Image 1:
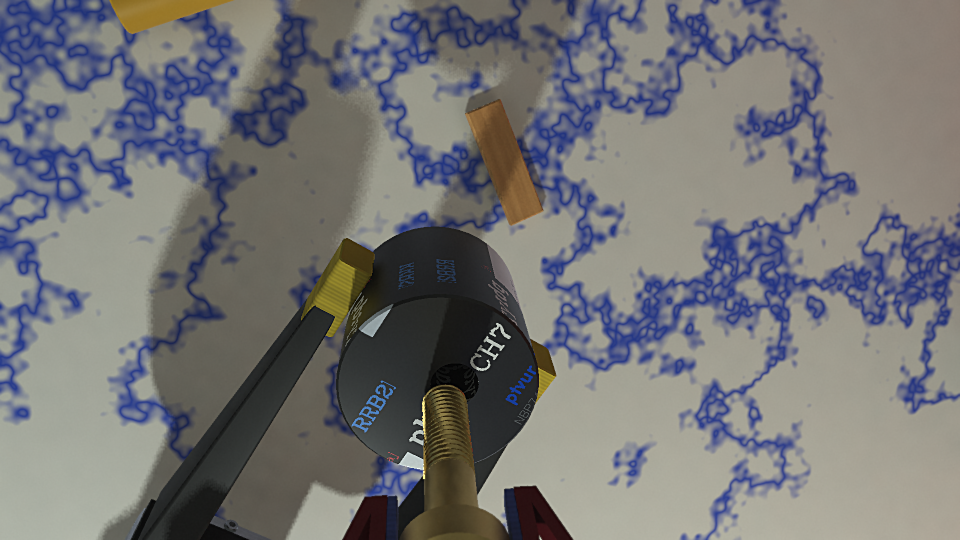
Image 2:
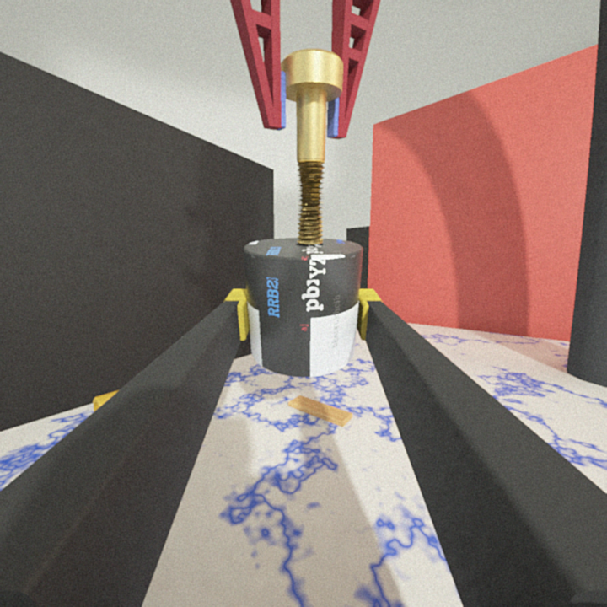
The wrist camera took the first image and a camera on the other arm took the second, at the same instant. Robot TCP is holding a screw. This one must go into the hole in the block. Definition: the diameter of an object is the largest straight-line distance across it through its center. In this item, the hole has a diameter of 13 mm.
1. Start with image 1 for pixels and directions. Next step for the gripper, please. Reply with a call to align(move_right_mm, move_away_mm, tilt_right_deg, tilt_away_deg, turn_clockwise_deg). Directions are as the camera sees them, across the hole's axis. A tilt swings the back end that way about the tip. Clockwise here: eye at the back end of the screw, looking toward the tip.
align(2.9, -4.2, 0, 0, 0)
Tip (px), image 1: (444, 402)
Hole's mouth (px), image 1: (454, 384)
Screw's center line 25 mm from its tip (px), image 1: (448, 459)
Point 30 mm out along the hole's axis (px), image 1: (460, 452)
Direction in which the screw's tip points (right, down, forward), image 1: [-0.08, -0.38, 0.92]
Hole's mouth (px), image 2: (309, 244)
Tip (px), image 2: (310, 242)
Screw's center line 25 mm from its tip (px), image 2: (310, 181)
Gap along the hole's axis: 2 mm
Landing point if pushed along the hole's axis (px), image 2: (310, 246)
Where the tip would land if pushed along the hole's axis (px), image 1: (444, 399)
